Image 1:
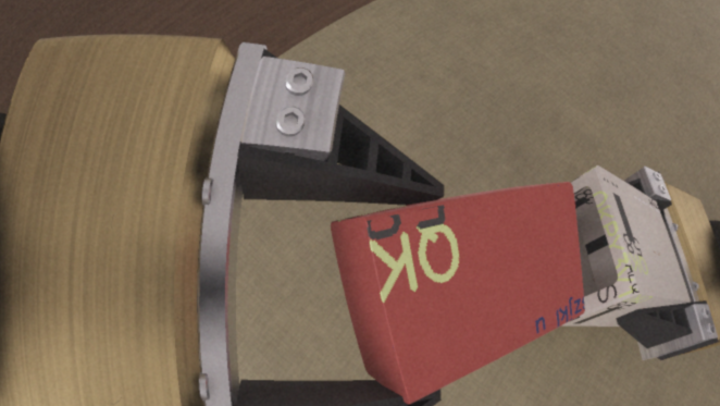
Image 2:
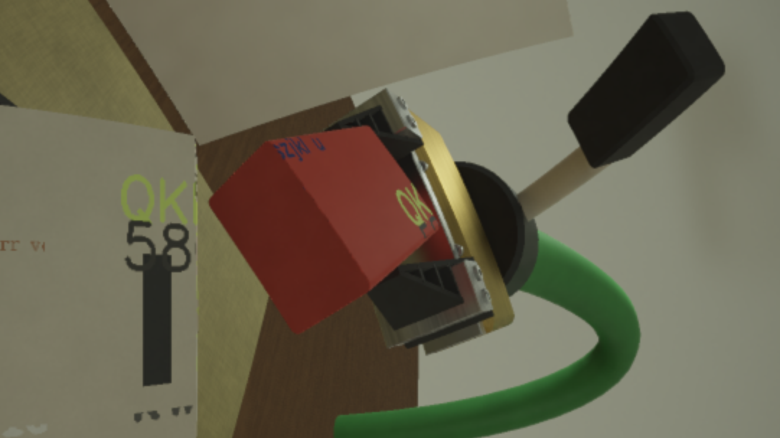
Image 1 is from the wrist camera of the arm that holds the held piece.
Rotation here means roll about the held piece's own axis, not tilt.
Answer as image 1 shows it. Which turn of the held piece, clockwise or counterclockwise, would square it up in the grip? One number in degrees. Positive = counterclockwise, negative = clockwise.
7
